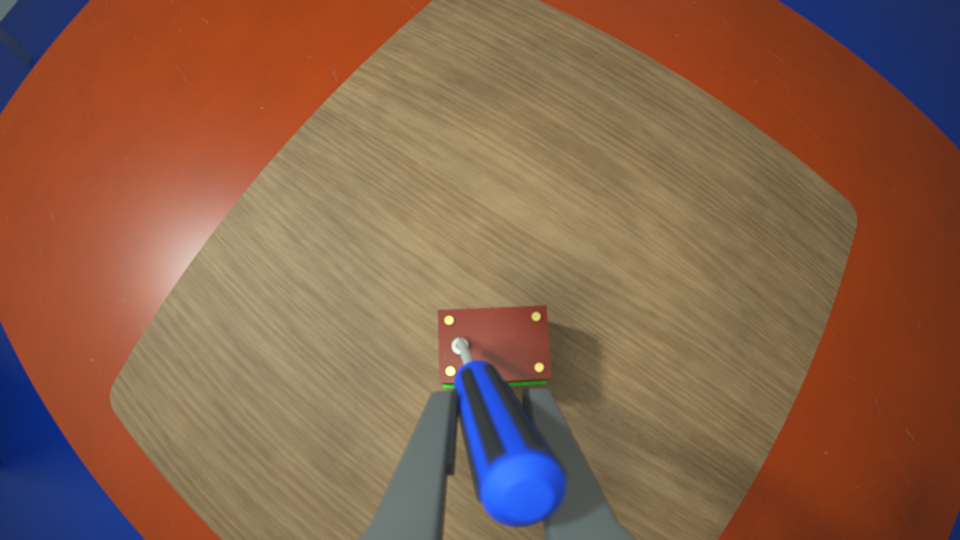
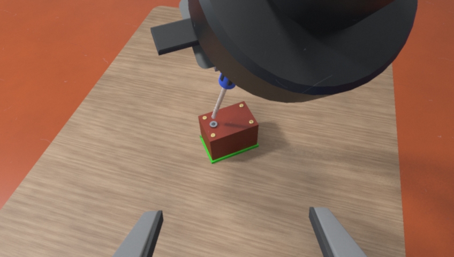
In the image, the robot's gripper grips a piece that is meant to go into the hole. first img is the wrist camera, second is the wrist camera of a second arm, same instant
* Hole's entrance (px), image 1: (460, 345)
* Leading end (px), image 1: (460, 341)
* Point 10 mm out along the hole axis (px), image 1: (458, 343)
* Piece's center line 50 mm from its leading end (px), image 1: (472, 369)
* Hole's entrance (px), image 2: (213, 124)
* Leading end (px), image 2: (213, 117)
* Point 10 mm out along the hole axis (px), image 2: (212, 117)
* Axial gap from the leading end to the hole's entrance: 9 mm
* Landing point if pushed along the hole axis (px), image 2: (214, 123)
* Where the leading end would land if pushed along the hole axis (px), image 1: (461, 344)
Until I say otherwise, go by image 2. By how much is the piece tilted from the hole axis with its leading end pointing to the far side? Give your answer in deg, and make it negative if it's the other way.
16
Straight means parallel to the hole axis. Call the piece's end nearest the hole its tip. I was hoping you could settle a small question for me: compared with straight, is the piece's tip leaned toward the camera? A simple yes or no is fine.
No
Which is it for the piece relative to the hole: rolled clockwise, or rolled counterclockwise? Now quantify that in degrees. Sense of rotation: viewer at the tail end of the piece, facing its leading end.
Hard to tell from this view: probably between 12 deg clockwise and 16 deg counterclockwise. I'd look again from closer, or from another side.
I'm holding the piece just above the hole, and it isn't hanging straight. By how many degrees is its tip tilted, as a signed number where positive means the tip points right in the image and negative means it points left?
-12°
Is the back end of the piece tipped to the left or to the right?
right
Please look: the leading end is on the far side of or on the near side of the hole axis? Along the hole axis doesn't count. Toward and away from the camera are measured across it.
Far side
